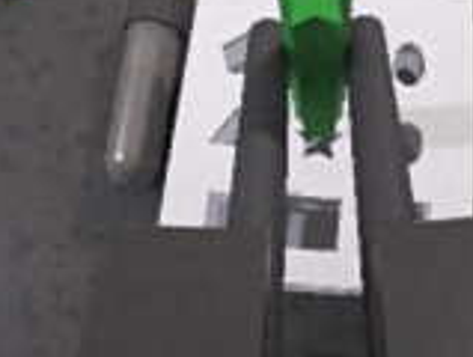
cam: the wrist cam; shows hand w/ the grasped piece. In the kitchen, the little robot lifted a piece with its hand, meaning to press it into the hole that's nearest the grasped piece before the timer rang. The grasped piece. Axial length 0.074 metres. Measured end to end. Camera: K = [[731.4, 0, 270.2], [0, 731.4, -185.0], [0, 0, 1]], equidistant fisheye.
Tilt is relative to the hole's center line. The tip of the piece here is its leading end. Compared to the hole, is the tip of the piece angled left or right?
Left.

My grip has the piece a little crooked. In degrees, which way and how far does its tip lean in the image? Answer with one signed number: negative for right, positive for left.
2°

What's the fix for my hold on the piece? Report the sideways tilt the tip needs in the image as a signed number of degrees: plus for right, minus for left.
2°

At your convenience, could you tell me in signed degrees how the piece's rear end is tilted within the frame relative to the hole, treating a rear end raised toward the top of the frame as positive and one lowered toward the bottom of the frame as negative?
-2°

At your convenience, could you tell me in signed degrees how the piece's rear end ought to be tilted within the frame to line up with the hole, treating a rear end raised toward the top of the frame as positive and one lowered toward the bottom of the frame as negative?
+2°

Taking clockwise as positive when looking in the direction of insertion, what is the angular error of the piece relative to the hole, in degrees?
-6°

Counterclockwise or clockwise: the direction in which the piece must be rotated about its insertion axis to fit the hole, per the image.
clockwise
